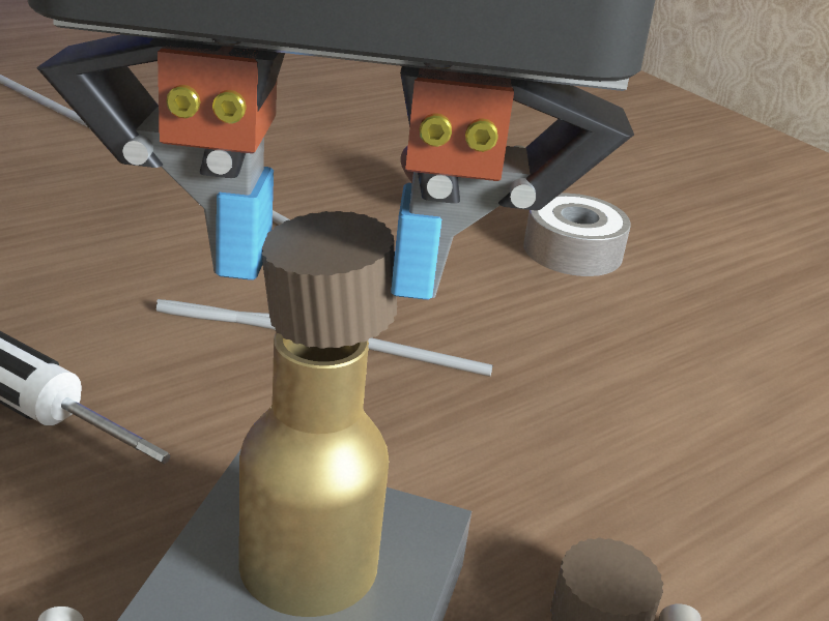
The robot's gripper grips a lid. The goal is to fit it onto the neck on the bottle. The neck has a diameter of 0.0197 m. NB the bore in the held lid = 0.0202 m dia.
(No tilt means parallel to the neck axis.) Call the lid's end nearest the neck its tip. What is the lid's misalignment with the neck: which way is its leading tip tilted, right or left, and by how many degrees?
Right, 7 degrees
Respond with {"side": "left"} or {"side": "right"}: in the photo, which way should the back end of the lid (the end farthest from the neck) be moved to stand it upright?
{"side": "right"}
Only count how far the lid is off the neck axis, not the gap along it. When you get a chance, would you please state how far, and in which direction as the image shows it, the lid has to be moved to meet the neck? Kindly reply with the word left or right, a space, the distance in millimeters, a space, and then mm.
left 2.1 mm
